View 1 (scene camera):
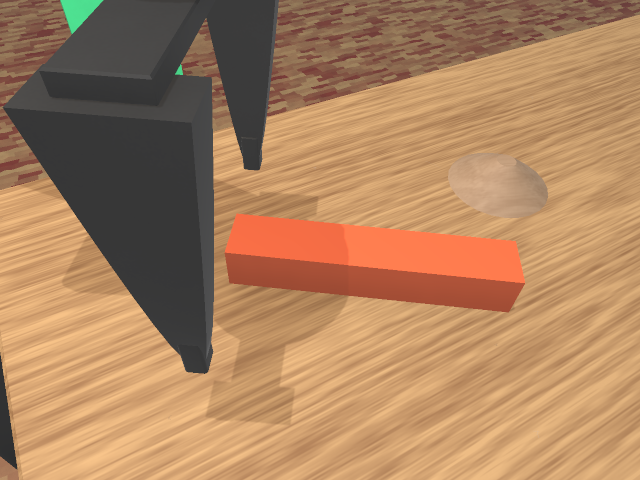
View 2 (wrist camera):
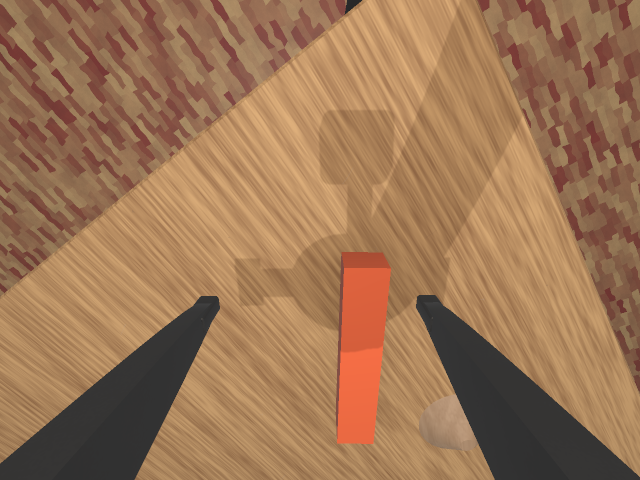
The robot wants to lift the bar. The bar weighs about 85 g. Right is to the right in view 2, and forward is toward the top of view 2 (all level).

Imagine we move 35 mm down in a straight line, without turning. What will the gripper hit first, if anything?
Nothing
